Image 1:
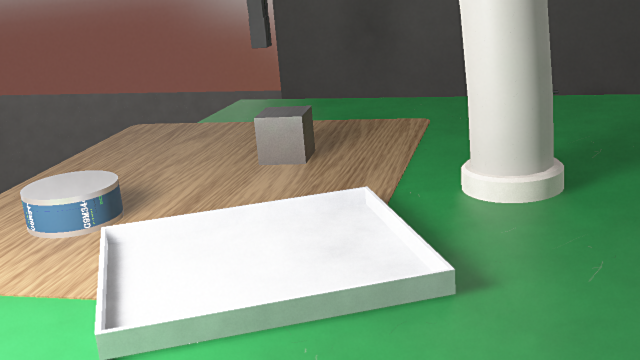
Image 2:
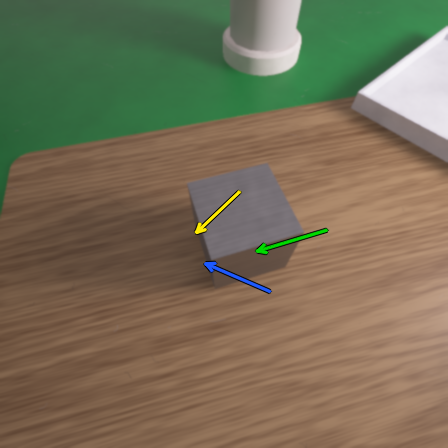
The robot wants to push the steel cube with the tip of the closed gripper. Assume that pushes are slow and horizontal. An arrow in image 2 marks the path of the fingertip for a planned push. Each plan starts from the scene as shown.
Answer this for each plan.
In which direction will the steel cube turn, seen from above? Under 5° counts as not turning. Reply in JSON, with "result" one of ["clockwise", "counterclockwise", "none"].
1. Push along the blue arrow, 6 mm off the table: {"result": "clockwise"}
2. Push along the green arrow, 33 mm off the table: {"result": "clockwise"}
